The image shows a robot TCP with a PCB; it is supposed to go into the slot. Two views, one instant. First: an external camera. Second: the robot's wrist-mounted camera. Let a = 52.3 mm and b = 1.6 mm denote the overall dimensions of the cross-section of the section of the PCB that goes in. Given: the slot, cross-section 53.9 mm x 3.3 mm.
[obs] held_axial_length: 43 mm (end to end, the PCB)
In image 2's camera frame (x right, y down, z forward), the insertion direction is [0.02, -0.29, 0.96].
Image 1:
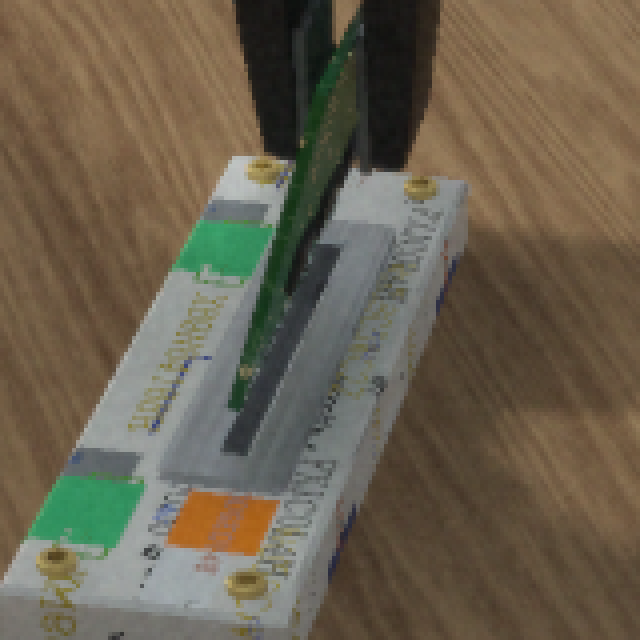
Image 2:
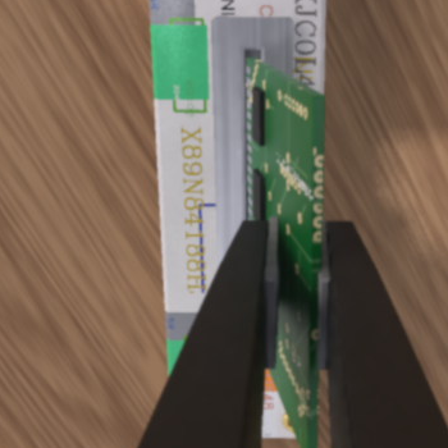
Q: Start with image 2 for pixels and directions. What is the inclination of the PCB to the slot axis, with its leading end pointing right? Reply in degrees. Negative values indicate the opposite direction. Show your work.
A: Leading end at (252, 197)
30 mm back along its center line: (291, 258)
If it were straight, that would be at (239, 259)
The difference has a component of 51.2 px right
At about 6.8 px/mm, that's 51.2 / 6.8 = 7.5 mm
Its back end leans asin(7.5 / 30) = 14° that way, so its leading end points left
So: -14
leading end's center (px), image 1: (283, 304)
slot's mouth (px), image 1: (284, 340)
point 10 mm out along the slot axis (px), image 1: (283, 267)
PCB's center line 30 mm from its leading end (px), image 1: (344, 91)
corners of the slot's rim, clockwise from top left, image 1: (319, 239), (344, 241), (245, 453), (218, 449)
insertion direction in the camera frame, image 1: [-0.05, 0.80, 0.60]
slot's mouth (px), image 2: (253, 190)
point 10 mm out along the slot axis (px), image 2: (250, 206)
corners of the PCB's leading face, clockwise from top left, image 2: (246, 61), (255, 60), (257, 319), (249, 320)
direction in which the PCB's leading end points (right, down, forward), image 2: [-0.24, -0.29, 0.93]
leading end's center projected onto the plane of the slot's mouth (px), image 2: (253, 190)
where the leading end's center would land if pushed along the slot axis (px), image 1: (284, 340)
